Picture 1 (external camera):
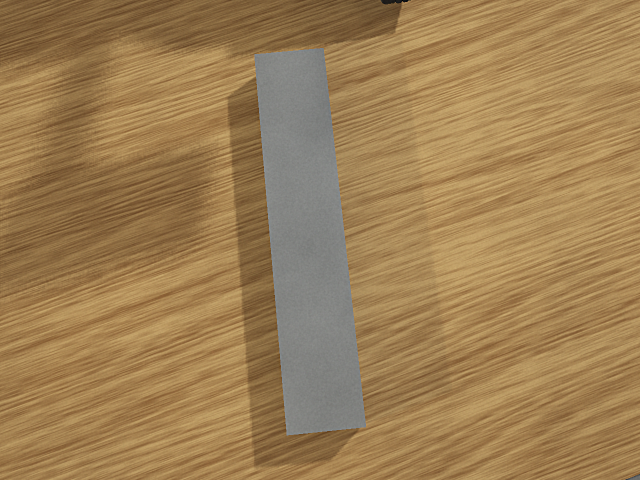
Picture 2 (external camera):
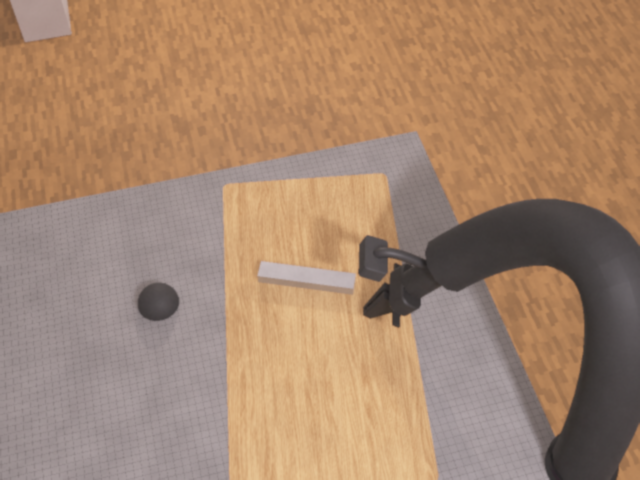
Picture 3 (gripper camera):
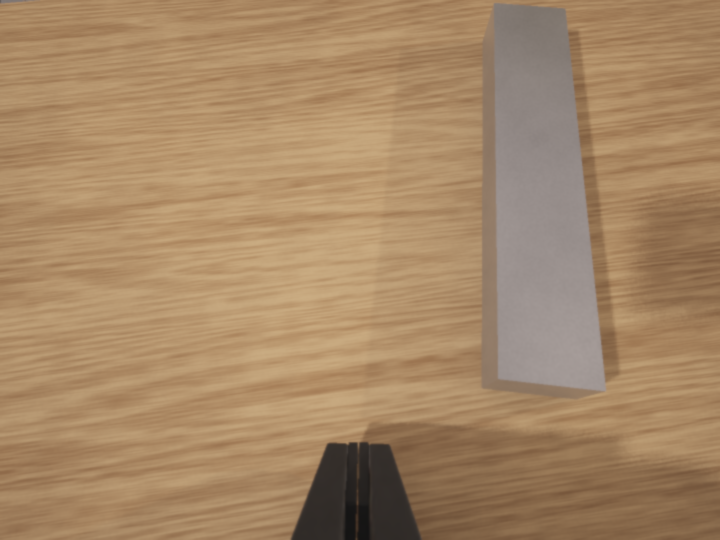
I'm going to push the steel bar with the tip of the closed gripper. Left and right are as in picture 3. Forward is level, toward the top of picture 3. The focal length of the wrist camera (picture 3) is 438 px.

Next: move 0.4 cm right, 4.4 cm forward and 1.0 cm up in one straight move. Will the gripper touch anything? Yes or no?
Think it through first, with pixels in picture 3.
Path of the gripper's tip: [358, 465] to [373, 289]
Height above the table: 0.9 cm to 1.8 cm
Nothing is in the way.
Answer: No

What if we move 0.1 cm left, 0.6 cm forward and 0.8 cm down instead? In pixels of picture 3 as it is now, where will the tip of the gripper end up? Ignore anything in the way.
[353, 440]
